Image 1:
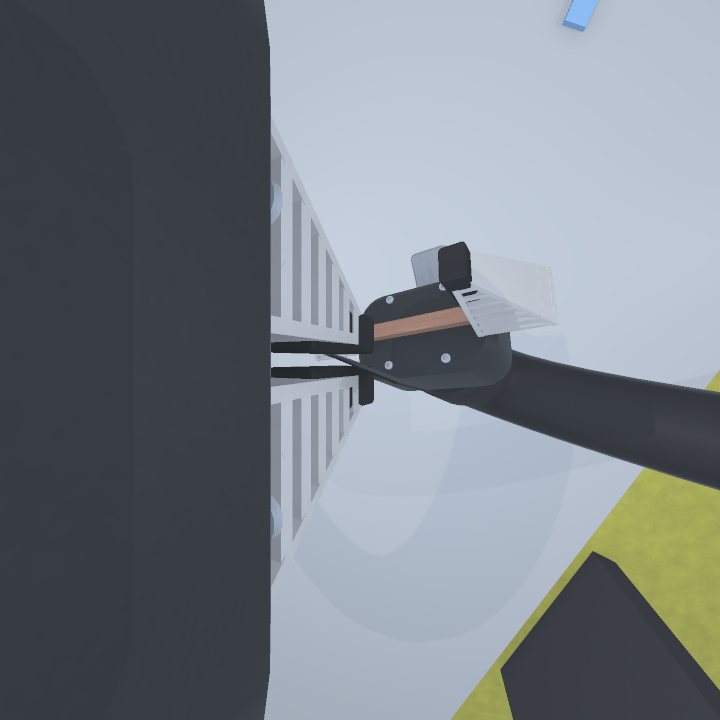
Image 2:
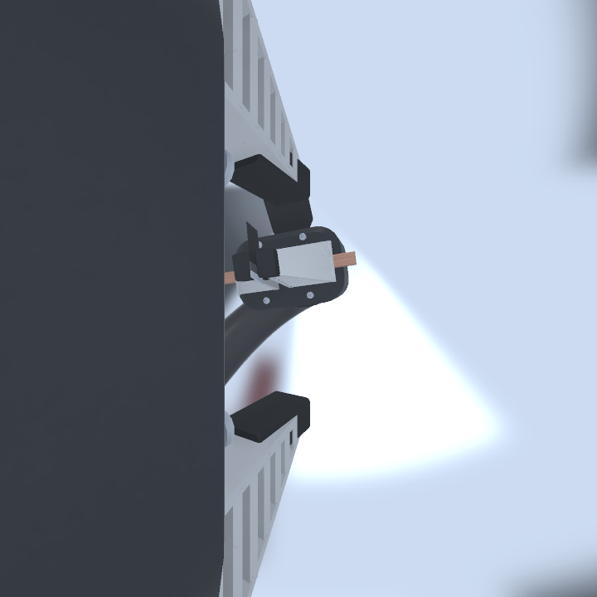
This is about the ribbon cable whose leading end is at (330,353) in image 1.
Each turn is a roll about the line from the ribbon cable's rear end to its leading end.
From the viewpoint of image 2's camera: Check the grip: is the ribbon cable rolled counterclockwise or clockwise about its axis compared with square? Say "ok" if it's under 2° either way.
Counterclockwise
